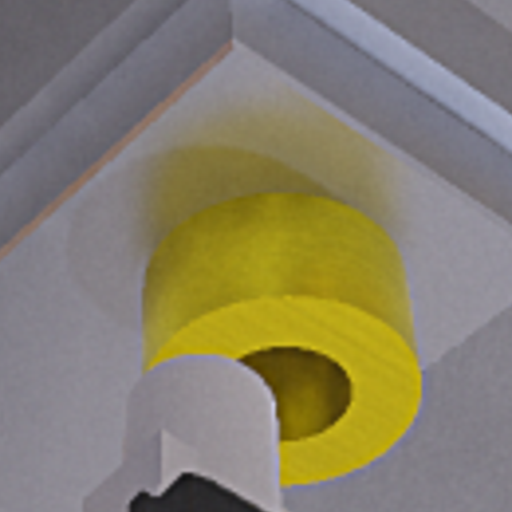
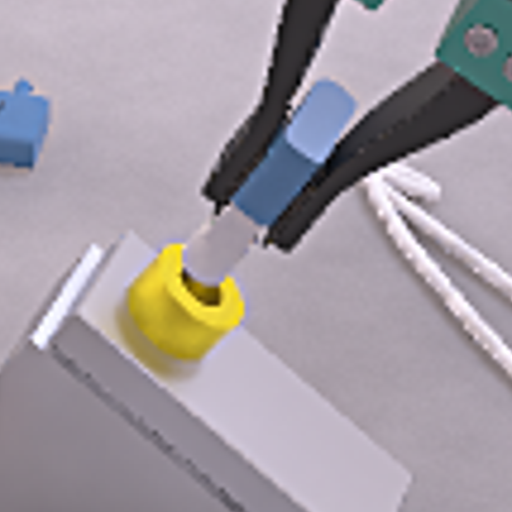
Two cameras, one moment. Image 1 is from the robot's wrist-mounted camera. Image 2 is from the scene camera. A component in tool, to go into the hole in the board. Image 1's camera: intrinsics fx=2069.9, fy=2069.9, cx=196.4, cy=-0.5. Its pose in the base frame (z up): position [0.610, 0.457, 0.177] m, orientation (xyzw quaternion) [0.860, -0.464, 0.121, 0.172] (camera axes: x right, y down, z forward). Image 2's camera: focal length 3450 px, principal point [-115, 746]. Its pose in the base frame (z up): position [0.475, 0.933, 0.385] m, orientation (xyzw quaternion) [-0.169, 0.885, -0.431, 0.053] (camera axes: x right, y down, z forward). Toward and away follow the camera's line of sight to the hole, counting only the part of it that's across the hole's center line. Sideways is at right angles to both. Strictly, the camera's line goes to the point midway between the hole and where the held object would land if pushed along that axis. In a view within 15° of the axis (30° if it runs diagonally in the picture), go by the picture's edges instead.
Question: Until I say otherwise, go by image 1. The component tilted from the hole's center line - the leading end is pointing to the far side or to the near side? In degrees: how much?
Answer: far side, 8 deg
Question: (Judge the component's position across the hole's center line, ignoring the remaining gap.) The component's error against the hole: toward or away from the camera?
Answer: Toward
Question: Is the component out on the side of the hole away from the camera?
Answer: No
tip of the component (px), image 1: [200, 410]
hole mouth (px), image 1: [282, 395]
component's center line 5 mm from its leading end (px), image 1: [200, 463]
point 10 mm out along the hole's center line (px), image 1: [290, 507]
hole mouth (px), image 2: [201, 285]
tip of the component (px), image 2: [202, 265]
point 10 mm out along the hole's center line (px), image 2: [234, 253]
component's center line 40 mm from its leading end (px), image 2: [317, 124]
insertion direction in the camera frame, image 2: [-0.55, 0.52, 0.65]
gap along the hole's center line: 10.8 mm
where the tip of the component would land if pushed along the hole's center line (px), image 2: [167, 300]
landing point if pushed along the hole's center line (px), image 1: [196, 289]
